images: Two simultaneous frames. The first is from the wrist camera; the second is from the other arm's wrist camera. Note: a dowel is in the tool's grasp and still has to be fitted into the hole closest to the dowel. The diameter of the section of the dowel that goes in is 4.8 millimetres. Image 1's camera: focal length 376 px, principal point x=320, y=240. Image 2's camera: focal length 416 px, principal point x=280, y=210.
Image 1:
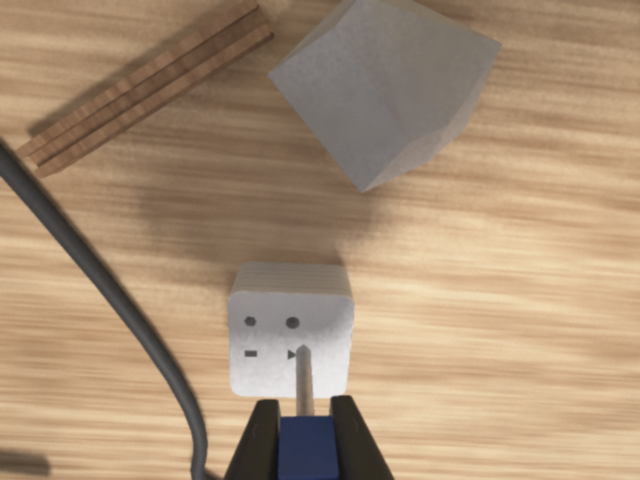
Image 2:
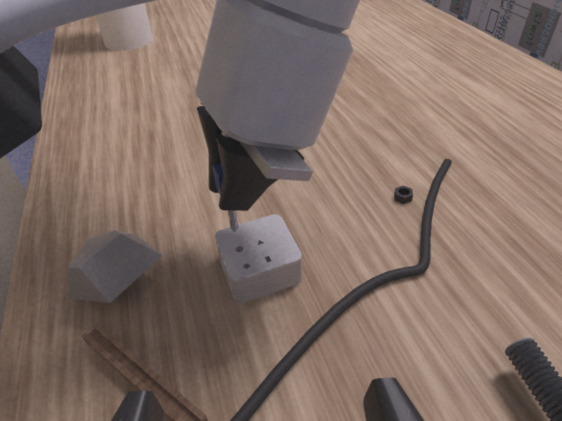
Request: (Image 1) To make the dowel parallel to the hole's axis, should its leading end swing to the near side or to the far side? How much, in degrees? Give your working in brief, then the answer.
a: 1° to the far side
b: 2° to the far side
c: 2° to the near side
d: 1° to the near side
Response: Leading end at x=303, y=346
30 mm back along its center line: x=305, y=427
If it were straight, that would be at x=302, y=424
The difference has a component of 3.0 px to the far side
At about 2.99 px/mm, that's 3.0 / 2.99 = 1.0 mm
Its tail end leans asin(1.0 / 30) = 2° that way, so its leading end points to the near side
Answer: b
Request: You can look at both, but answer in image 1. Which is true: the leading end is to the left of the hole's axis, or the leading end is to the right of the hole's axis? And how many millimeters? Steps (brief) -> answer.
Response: Leading end at x=303, y=346, hole at x=292, y=322
Gap along the axis ≈ 13.0 mm
Pushed straight in, it lands at x=303, y=322
Its miss has a component of 10.6 px right
Scale that way ≈ 2.84 px/mm
Offset = 10.6 / 2.84 = 3.7 mm
Answer: right, 3.7 mm
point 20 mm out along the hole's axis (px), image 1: x=290, y=361
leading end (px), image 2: x=234, y=230
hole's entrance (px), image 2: x=239, y=249
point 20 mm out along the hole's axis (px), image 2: x=235, y=226
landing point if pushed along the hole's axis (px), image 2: x=237, y=245
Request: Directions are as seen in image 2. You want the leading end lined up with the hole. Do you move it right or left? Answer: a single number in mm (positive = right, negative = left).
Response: +0.8
